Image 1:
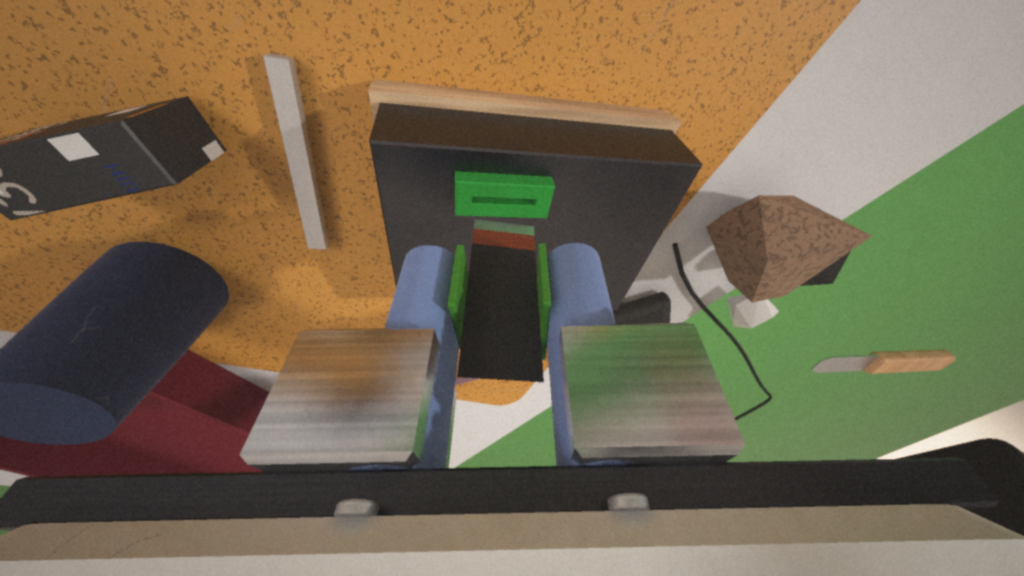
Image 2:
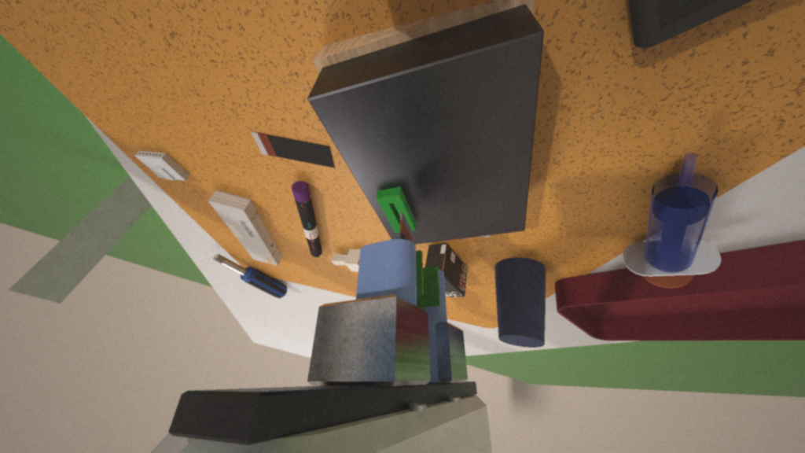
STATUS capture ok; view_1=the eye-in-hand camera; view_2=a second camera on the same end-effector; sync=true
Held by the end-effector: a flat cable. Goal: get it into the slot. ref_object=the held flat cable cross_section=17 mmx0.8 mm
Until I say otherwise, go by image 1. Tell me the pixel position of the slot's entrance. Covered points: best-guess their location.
(504, 201)
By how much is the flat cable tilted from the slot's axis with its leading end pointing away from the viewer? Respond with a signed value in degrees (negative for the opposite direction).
+2
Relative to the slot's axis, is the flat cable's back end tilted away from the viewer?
no
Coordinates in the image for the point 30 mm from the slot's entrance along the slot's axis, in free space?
(519, 280)
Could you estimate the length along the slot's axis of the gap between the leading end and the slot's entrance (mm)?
4
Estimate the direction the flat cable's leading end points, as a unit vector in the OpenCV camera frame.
[-0.02, -0.75, 0.66]
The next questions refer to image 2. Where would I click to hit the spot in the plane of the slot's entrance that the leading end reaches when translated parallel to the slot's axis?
(406, 214)
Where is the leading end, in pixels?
(406, 221)
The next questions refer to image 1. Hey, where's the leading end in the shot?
(504, 224)
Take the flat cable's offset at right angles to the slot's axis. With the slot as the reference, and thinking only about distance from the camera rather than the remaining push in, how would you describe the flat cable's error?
Further from the camera than the target
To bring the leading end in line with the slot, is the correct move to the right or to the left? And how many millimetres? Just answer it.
1 mm right
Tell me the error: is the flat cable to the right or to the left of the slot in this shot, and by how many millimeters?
To the left, 1 millimeter
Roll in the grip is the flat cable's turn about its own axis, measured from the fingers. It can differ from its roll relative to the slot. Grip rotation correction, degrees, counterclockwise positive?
+10°
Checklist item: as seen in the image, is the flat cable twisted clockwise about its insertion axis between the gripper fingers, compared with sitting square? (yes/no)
Yes
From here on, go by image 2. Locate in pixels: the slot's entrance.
(397, 215)
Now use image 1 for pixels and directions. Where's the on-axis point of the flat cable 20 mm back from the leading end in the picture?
(503, 275)
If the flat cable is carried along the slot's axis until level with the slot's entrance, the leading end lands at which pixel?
(502, 215)
